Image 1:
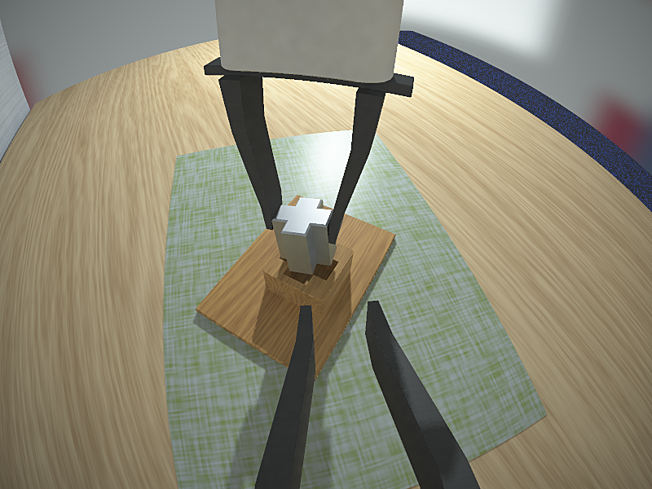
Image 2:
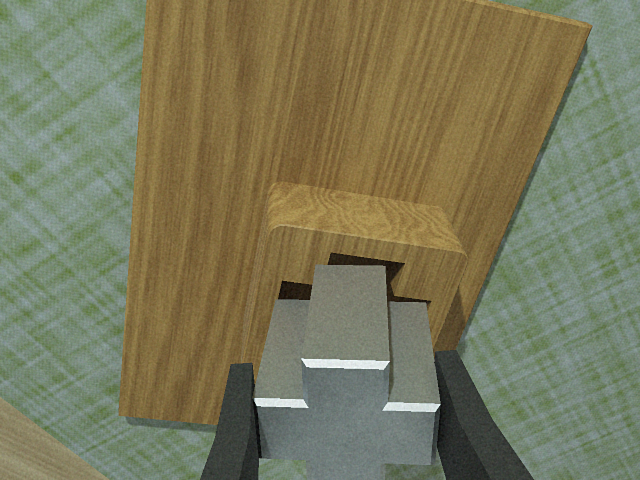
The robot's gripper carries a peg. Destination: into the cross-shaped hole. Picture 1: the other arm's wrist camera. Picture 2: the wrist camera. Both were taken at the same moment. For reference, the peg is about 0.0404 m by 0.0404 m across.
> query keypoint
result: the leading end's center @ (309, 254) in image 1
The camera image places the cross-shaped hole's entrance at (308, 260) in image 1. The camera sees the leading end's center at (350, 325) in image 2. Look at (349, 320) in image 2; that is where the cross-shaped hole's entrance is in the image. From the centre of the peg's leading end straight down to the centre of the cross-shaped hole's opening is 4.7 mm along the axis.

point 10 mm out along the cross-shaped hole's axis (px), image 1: (308, 252)
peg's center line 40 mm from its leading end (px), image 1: (302, 215)
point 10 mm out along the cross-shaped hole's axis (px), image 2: (353, 343)
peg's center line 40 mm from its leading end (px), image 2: (345, 433)
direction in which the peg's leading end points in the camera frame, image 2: [0.07, -0.47, 0.88]
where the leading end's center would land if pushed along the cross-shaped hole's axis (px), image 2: (348, 315)
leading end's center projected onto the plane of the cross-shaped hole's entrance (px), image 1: (309, 258)

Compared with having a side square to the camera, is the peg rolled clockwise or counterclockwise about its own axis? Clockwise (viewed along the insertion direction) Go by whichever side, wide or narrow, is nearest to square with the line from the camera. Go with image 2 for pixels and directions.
counterclockwise

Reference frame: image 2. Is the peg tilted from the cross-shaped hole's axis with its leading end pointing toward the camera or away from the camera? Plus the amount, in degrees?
away, 4.6°

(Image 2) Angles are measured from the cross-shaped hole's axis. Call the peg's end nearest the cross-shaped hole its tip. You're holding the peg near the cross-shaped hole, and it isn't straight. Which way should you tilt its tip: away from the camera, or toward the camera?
toward

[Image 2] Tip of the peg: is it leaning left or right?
Right.

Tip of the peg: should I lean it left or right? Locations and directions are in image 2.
Left.

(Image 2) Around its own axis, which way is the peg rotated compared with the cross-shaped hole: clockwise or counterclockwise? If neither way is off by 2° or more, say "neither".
counterclockwise

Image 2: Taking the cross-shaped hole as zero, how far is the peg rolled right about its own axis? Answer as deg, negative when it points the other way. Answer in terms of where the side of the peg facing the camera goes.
-13.4

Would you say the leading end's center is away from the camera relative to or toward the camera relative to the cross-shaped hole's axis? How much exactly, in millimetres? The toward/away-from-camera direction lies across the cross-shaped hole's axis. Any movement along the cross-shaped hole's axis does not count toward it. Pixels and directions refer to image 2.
toward, 1.8 mm

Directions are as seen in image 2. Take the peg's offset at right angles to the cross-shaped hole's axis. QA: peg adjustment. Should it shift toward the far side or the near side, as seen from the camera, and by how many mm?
Far side, 1.8 mm

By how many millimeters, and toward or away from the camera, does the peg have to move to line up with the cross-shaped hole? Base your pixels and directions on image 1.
1.8 mm toward the camera.

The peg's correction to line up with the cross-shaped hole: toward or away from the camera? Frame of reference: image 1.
Toward
